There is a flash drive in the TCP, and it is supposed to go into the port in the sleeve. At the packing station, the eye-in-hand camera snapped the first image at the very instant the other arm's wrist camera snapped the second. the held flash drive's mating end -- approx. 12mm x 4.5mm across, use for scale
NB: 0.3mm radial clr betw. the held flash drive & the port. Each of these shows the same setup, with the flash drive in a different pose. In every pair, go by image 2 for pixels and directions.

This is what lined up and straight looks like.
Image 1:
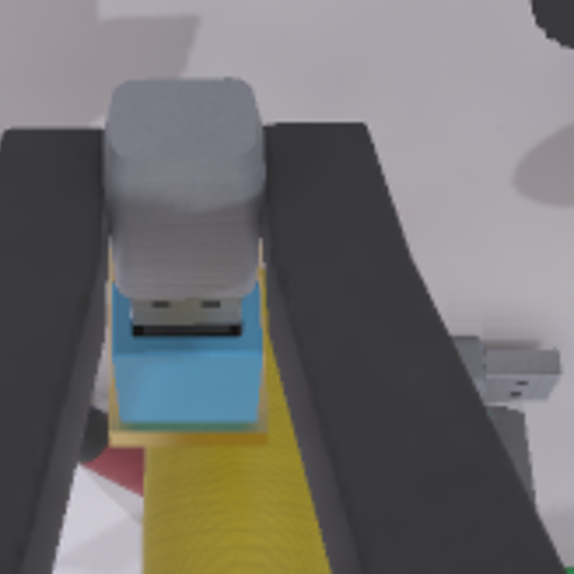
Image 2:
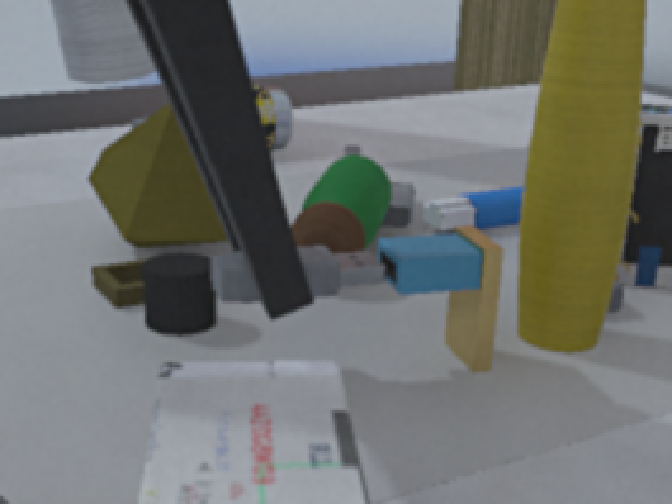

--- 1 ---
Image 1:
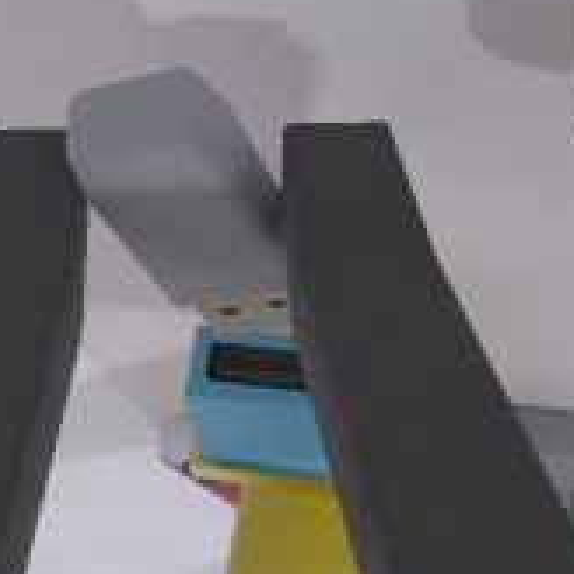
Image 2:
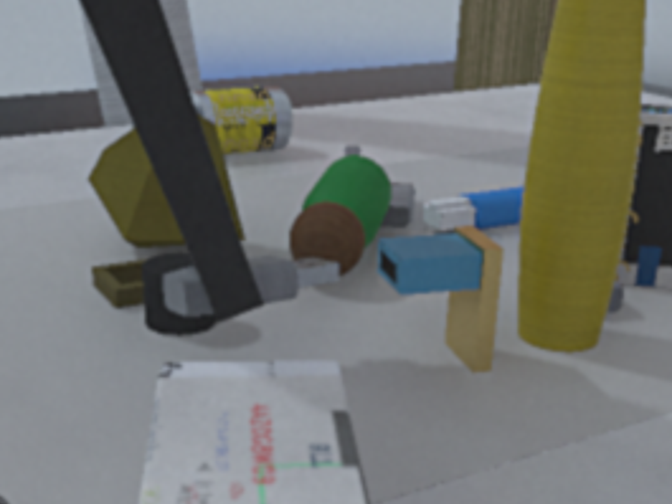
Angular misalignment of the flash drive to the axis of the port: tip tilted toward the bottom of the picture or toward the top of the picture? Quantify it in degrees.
5 degrees up

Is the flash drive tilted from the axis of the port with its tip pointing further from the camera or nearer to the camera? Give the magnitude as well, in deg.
13 degrees further

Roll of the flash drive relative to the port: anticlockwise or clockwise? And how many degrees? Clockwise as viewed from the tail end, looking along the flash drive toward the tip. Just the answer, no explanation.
10 degrees anticlockwise

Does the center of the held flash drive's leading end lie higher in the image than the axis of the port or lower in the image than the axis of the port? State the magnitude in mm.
0 mm

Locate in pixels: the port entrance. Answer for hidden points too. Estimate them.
(388, 266)

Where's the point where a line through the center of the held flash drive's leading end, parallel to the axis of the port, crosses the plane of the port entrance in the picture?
(385, 264)

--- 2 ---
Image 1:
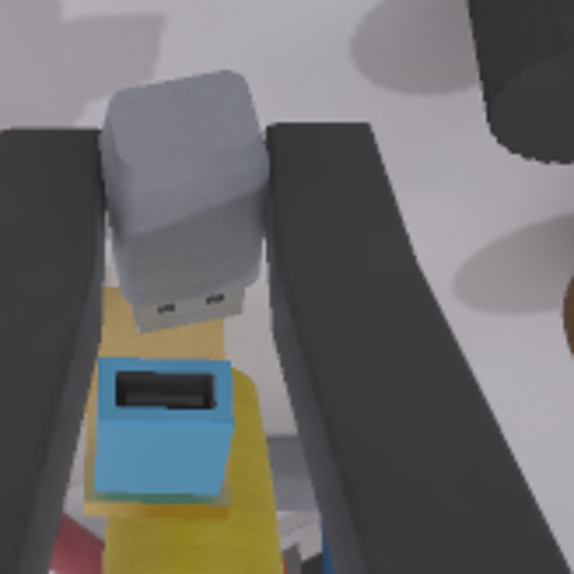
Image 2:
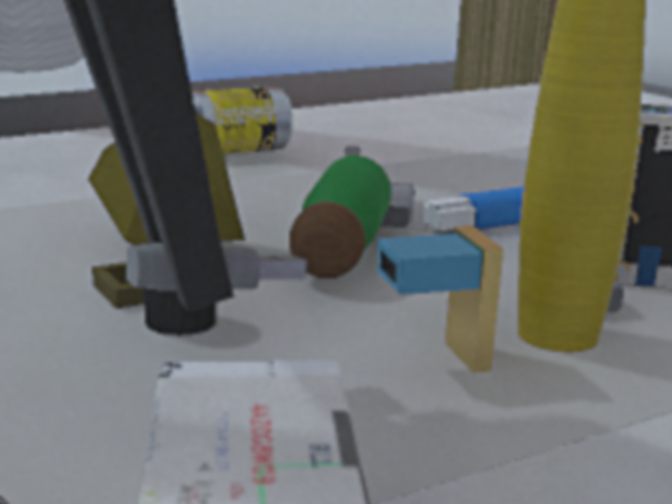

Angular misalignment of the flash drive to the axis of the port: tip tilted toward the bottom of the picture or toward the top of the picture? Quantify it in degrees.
4 degrees down

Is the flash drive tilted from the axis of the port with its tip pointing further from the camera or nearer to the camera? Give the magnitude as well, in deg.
6 degrees further

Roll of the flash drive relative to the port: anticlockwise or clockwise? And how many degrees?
11 degrees anticlockwise

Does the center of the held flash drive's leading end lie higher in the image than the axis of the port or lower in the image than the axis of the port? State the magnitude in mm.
2 mm higher

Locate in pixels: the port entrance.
(388, 266)

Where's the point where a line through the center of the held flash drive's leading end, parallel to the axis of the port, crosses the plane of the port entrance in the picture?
(387, 260)

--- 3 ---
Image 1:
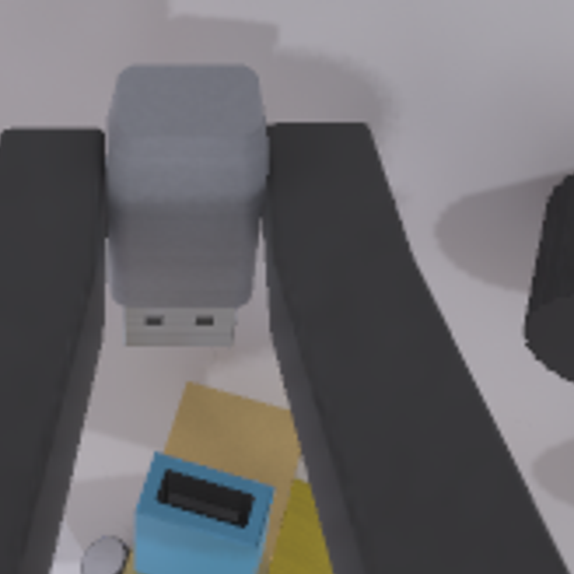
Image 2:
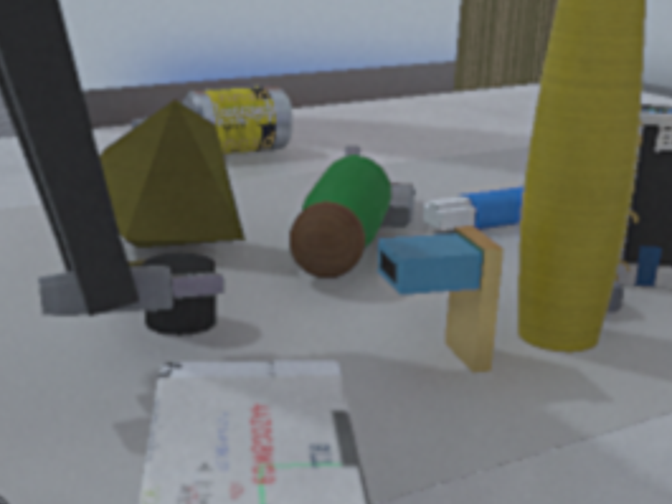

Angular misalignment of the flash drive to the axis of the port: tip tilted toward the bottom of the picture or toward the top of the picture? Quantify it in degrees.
0 degrees

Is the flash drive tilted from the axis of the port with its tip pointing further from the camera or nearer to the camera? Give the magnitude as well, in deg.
0 degrees

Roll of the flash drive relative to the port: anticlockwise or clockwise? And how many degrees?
17 degrees anticlockwise

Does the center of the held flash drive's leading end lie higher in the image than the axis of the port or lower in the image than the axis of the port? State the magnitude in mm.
1 mm lower

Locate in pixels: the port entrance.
(388, 266)

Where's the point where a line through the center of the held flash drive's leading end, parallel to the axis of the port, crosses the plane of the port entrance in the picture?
(394, 269)

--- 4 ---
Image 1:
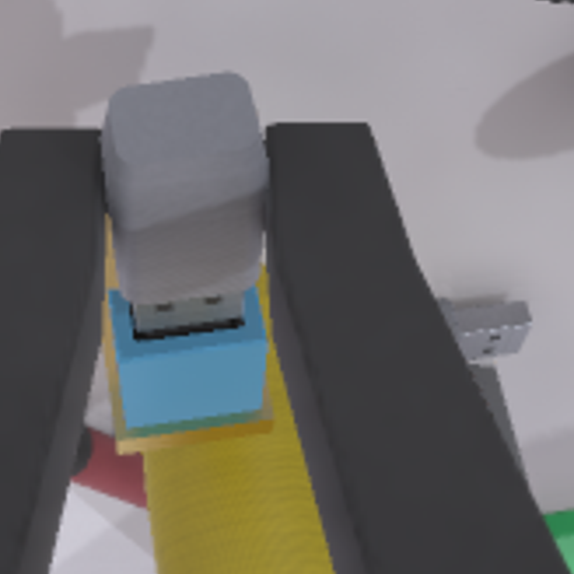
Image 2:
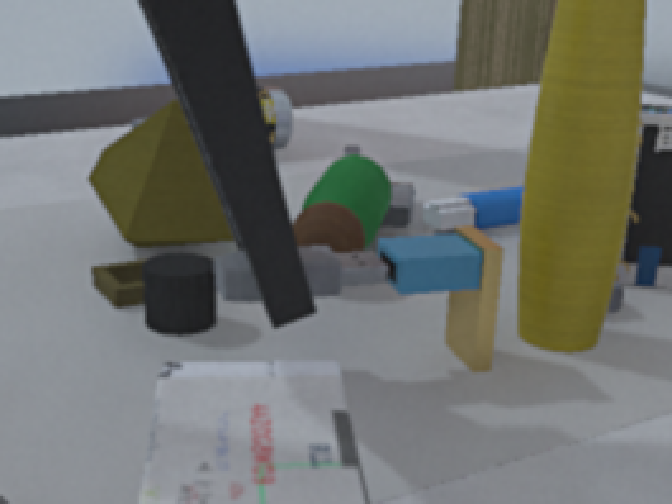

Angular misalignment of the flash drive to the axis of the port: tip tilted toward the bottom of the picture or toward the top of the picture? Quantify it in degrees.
0 degrees

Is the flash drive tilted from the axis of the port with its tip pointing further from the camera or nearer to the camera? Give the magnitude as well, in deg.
0 degrees

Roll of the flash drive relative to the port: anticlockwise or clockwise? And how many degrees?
0 degrees

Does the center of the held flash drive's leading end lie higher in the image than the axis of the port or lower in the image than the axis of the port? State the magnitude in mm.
0 mm

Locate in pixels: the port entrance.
(388, 266)

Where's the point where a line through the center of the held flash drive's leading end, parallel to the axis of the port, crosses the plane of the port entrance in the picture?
(388, 266)
